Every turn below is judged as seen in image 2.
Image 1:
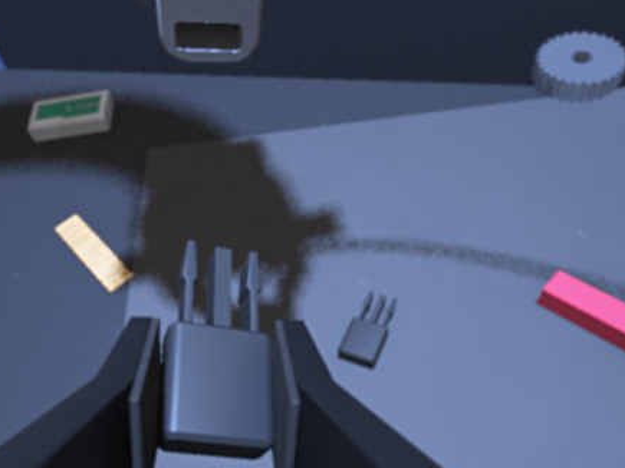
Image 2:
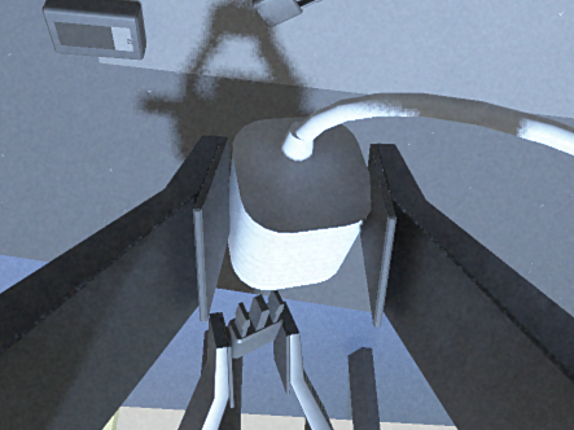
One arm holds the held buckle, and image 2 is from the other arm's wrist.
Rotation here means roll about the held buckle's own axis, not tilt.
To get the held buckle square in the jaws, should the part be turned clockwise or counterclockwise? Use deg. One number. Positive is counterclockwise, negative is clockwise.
-15
